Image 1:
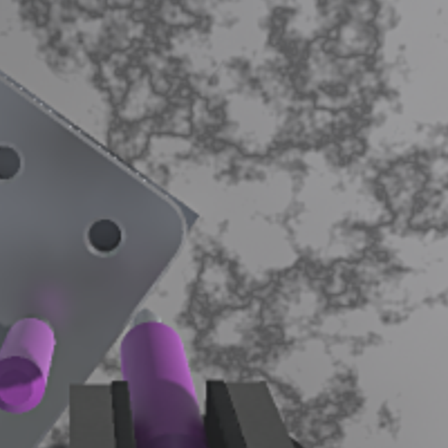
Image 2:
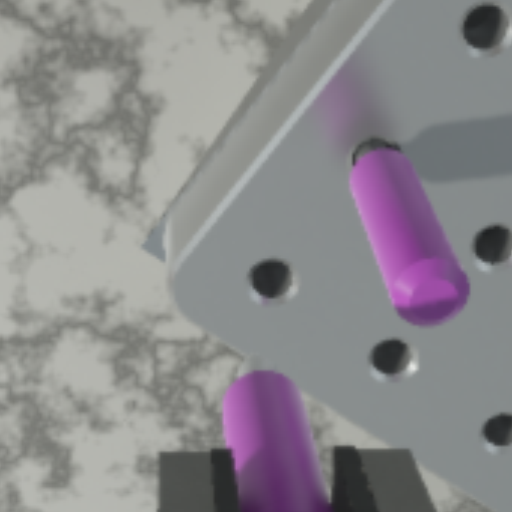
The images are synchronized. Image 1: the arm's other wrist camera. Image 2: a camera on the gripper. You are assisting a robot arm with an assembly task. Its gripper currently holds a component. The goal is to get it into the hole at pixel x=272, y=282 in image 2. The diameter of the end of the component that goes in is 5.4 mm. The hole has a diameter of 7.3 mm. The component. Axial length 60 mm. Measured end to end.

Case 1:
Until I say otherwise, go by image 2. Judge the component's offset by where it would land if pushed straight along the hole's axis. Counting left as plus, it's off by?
5 mm
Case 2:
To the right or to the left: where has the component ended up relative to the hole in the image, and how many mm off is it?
To the left, 5 mm
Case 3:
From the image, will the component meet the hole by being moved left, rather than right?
No
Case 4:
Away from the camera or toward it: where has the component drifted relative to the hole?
Toward it
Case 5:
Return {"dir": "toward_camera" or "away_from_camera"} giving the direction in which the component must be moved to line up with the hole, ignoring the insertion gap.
{"dir": "away_from_camera"}
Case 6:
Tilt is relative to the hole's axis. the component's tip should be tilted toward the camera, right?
yes
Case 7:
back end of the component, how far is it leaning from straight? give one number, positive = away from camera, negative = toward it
-11°
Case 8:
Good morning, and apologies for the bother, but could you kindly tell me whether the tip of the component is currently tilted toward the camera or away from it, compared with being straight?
Away
